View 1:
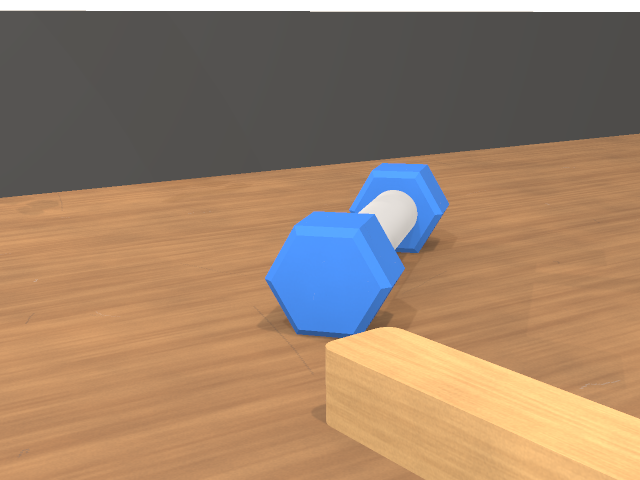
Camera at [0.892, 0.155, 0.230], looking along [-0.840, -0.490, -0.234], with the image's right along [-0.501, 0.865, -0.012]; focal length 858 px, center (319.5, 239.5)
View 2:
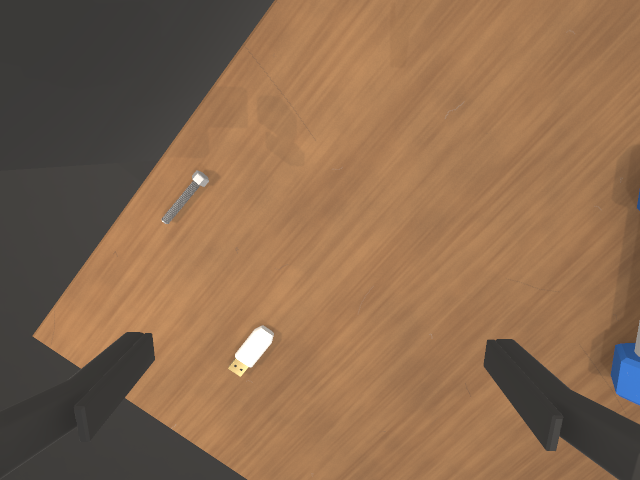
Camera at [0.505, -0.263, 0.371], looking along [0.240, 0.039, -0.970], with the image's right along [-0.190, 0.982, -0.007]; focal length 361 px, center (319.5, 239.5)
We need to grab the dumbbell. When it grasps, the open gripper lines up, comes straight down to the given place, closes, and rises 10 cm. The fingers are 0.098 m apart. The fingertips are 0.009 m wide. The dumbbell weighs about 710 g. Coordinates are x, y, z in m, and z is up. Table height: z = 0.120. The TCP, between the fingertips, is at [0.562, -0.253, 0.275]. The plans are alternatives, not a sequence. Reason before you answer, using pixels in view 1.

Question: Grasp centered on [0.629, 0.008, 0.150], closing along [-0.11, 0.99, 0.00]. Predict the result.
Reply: Open fingertips: [218, 250] and [468, 275]
Their height above the table: 0.030 m
Way in: clear.
The fingers overlap it by 0.012 m from their tips.
They meet a corner or a slope.
That's too steep for friction to hold.
Answer: It slips out of the fingers as they lift.

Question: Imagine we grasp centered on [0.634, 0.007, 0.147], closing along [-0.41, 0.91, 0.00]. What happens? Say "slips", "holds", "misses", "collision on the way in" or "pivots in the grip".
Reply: Open fingertips: [192, 271] and [464, 275]
Their height above the table: 0.027 m
Way in: clear.
The fingers overlap it by 0.014 m from their tips.
They meet a corner or a slope.
That's too steep for friction to hold.
Answer: slips

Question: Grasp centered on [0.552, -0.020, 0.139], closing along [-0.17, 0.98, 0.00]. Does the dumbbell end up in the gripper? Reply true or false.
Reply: Open fingertips: [265, 231] and [470, 245]
Their height above the table: 0.019 m
Way in: clear.
The fingers overlap it by 0.014 m from their tips.
Width at the pads: 0.024 m
Once gripped, the pads press on it head-on.
Weight: about 710 g
Center of mass: [373, 235], 0.001 m horizontally from the middle of where it's gripped
The pads can hold that.
Answer: true
